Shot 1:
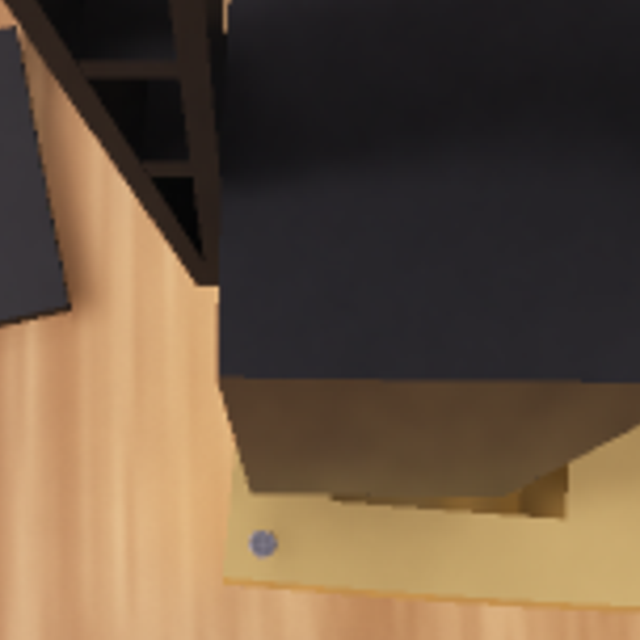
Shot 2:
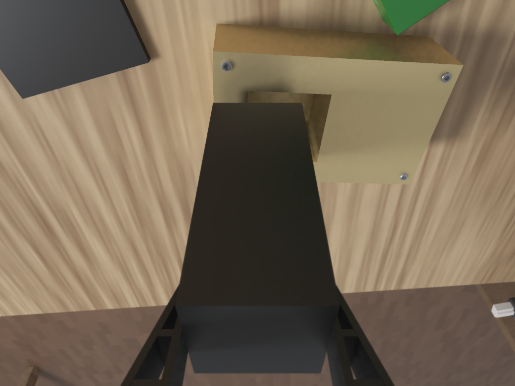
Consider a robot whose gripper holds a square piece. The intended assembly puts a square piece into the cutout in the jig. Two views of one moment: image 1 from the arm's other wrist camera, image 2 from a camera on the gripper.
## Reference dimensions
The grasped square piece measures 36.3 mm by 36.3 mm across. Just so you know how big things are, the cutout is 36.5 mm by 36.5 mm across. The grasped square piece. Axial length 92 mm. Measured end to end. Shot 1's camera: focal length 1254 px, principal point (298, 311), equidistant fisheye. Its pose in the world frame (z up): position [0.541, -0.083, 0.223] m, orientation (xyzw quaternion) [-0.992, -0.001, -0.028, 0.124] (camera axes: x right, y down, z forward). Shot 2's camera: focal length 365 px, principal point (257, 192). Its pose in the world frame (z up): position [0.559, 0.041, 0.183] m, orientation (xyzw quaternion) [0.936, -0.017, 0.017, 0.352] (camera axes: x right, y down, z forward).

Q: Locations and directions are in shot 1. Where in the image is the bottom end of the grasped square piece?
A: (378, 370)

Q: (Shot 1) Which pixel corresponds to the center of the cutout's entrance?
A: (457, 392)

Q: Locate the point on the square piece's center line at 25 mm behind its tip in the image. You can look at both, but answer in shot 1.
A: (393, 333)

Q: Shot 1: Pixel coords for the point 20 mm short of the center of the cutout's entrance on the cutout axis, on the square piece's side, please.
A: (482, 366)

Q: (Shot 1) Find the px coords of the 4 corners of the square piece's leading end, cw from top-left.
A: (255, 248), (499, 252), (503, 496), (250, 494)

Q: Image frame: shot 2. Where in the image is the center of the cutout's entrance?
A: (285, 129)

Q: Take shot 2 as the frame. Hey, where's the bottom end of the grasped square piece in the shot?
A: (257, 140)

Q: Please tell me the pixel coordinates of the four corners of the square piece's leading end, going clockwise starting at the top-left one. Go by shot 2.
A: (212, 102), (302, 102), (295, 172), (219, 172)

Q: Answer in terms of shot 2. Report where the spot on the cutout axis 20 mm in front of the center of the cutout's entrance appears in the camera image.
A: (290, 154)

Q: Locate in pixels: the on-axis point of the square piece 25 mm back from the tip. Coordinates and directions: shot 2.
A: (257, 176)

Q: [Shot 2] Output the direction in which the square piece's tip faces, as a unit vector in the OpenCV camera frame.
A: [0.00, -0.67, 0.74]

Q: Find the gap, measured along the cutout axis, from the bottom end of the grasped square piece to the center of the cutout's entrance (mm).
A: 10.3

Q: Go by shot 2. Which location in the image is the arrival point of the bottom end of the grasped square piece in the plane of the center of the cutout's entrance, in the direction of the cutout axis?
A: (256, 127)

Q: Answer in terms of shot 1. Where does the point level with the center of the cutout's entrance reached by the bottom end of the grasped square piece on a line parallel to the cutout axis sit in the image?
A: (370, 384)

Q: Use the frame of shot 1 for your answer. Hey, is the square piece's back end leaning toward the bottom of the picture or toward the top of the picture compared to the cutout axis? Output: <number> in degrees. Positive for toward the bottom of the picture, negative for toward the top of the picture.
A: 1

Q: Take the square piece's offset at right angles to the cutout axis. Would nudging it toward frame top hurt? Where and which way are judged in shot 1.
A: Yes

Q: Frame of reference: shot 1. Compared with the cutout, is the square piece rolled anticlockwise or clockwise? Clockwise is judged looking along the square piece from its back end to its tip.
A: Anticlockwise

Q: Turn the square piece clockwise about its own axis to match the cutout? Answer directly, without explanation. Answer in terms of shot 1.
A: Yes

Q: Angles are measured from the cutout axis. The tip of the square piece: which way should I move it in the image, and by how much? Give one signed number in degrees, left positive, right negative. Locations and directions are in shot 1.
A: 3°

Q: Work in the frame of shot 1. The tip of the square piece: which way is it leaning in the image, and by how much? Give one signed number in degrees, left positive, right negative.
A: -3°
